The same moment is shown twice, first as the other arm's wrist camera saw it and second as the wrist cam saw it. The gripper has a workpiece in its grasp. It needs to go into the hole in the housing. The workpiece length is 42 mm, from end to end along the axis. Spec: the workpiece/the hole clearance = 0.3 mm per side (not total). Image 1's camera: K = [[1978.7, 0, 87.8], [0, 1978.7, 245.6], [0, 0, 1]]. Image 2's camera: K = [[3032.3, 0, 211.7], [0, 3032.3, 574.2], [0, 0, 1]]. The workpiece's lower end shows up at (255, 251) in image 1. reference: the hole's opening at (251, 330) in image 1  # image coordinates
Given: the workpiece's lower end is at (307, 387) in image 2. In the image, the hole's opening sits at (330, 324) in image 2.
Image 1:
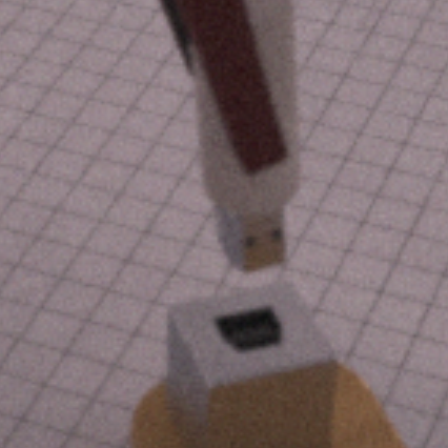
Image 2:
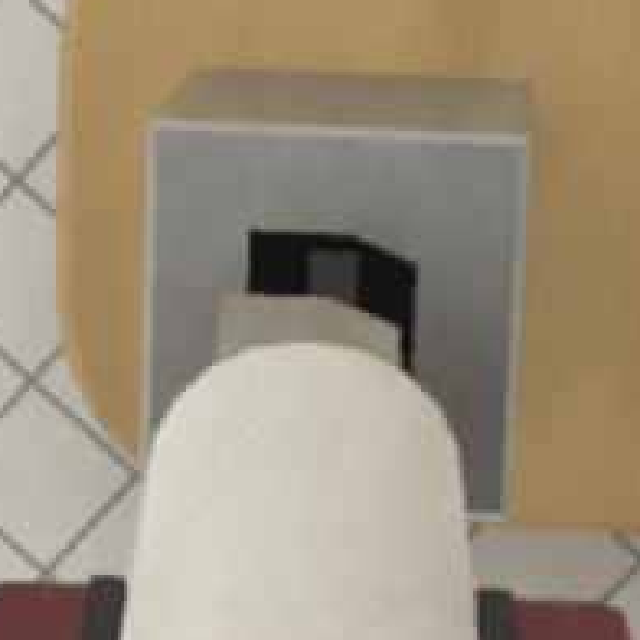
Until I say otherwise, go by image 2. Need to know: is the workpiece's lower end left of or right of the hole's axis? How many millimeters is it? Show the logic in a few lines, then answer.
Tip at (307, 387), hole at (330, 324)
Gap along the axis ≈ 13.6 mm
Pushed straight in, it lands at (330, 320)
Its miss has a component of 0.2 px right
Scale that way ≈ 21.59 px/mm
Offset = 0.2 / 21.59 = 0.0 mm
=> 0.0 mm
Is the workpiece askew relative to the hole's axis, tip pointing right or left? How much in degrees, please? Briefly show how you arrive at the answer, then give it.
Tip at (307, 387)
20 mm back along its center line: (301, 571)
If it were straight, that would be at (264, 513)
The difference has a component of 36.9 px right
At about 27.86 px/mm, that's 36.9 / 27.86 = 1.3 mm
Its rear end leans asin(1.3 / 20) = 4° that way, so its tip points left
=> left, 4°
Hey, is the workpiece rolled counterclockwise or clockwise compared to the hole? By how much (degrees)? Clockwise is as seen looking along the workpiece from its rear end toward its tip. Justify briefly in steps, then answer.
Across its tip, its midline runs from (220, 384) to (394, 389)
Matched to the hole, that would run from (220, 384) to (394, 389)
So it's rolled about 0°
=> 0°
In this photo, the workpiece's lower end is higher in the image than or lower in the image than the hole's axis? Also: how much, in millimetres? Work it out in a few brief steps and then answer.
Tip at (307, 387), hole at (330, 324)
Gap along the axis ≈ 13.6 mm
Pushed straight in, it lands at (330, 320)
Its miss has a component of 3.4 px up in the image
Scale that way ≈ 21.24 px/mm
Offset = 3.4 / 21.24 = 0.2 mm
=> higher, 0.2 mm
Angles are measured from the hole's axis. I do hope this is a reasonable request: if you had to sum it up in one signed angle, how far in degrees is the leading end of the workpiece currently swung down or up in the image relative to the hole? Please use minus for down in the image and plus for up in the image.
+6°
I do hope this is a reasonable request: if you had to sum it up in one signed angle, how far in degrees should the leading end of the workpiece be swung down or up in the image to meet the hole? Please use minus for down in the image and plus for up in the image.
-6°
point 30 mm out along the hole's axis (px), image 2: (273, 491)
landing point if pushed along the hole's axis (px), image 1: (252, 329)
